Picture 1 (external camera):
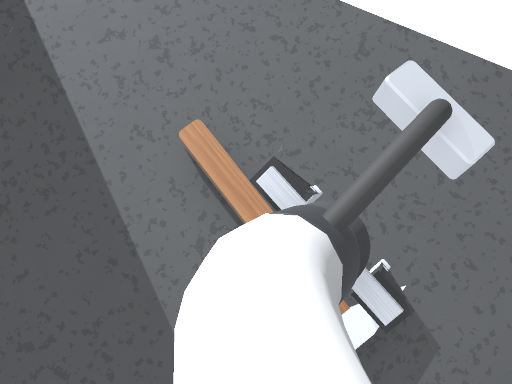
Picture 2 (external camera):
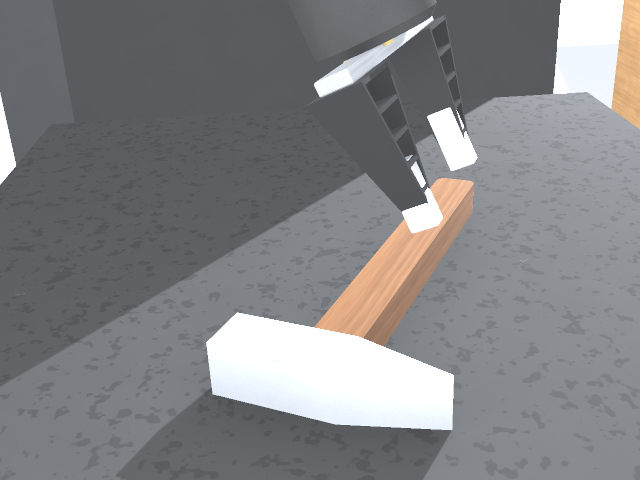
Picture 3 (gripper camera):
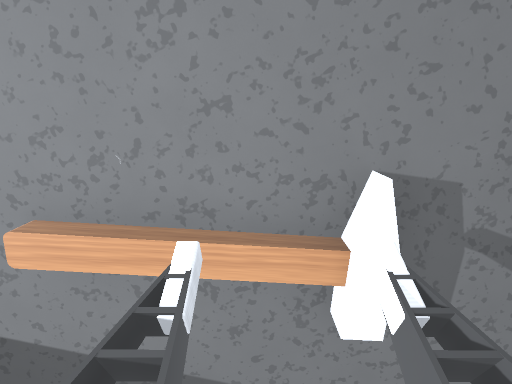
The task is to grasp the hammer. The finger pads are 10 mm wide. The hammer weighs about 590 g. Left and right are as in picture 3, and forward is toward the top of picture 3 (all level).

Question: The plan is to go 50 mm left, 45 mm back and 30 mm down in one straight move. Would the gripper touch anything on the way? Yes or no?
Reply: No
